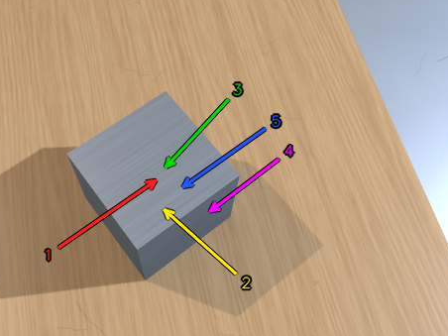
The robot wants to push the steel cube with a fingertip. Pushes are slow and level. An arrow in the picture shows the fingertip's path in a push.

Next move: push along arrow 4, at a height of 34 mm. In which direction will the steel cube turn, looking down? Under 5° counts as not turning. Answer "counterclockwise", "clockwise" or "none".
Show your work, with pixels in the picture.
The push goes from [278, 159] to [210, 210].
In the picture, it goes mostly left.
The center of mass is at [155, 187]. Projected to the push's height, it's at [154, 181].
The push's line passes below the center of mass.
Pushing left, below the center of mass, turns it clockwise.
Answer: clockwise
